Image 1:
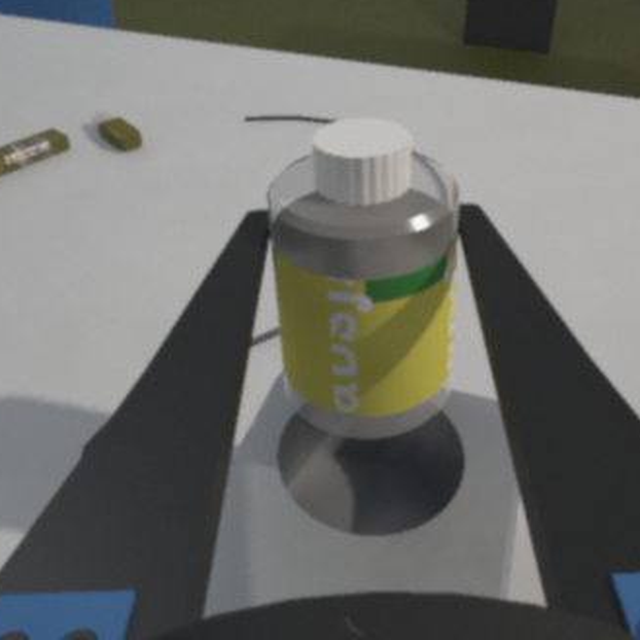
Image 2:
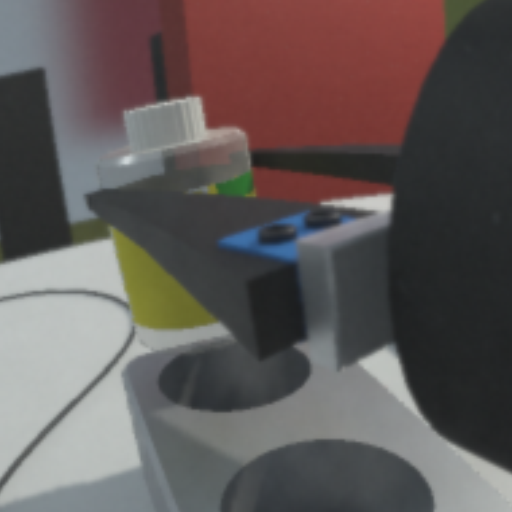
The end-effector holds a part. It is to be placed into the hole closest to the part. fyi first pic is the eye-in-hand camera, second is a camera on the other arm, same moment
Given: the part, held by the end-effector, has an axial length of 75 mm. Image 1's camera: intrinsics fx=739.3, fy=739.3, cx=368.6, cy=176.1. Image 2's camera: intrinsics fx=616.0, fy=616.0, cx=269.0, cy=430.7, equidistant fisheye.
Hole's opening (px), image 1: [371, 450]
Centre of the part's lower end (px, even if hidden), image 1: [368, 379]
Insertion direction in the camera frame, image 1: [-0.04, 0.87, 0.49]
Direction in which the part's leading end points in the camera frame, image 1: [0.02, 0.89, 0.45]
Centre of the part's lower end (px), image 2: [205, 325]
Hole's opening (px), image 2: [234, 371]
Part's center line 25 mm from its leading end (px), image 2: [191, 256]
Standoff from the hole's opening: 13 mm
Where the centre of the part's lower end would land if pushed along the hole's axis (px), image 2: [209, 358]
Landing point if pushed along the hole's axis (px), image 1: [366, 412]
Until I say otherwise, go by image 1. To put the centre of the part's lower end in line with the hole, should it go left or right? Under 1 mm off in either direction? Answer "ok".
Right
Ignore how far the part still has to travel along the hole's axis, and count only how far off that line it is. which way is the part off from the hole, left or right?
left
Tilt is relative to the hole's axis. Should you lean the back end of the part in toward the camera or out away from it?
toward
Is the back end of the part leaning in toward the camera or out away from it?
away
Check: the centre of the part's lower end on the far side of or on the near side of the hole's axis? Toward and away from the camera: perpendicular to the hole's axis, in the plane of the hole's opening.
Far side
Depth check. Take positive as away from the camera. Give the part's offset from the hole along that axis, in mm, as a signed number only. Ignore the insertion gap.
+14
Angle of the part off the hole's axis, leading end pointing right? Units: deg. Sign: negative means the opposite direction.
3.5
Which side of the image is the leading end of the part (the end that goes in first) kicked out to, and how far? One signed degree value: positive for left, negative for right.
-3.5°
